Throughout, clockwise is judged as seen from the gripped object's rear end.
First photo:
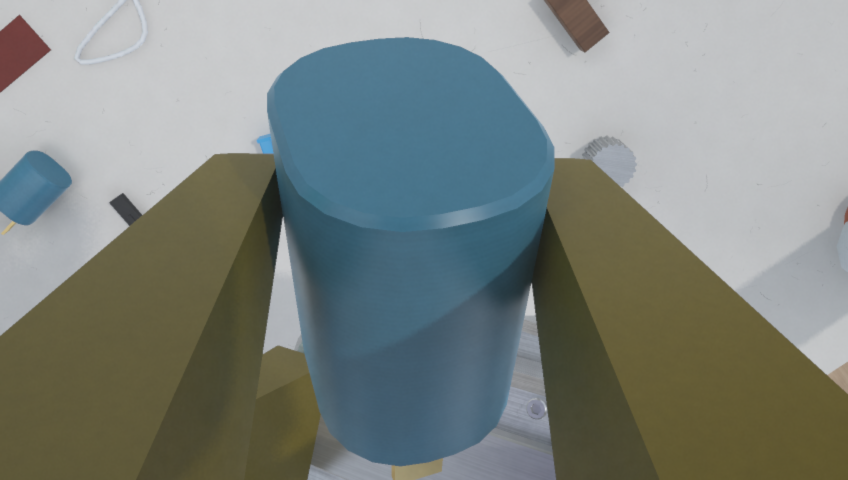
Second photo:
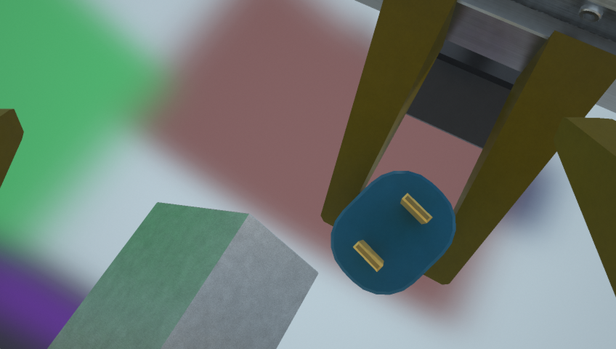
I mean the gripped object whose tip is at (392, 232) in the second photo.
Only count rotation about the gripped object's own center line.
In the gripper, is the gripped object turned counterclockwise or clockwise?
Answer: counterclockwise
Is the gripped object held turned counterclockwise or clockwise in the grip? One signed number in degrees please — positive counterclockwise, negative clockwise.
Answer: 18
